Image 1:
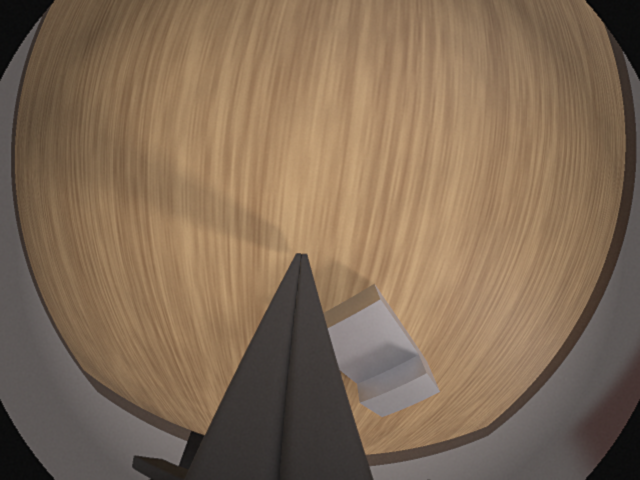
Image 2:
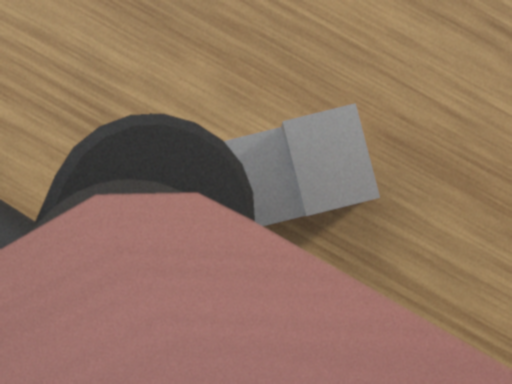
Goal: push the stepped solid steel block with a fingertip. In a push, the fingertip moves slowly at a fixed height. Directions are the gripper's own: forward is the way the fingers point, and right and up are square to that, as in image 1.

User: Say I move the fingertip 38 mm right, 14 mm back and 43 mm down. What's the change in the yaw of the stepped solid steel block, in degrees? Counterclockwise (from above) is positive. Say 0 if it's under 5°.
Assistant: 0

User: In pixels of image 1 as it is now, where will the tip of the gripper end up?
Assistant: (362, 322)

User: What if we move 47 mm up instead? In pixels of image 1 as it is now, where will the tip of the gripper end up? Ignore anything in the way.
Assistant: (298, 177)

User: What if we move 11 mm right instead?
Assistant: (322, 259)

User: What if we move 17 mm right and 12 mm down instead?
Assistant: (331, 274)
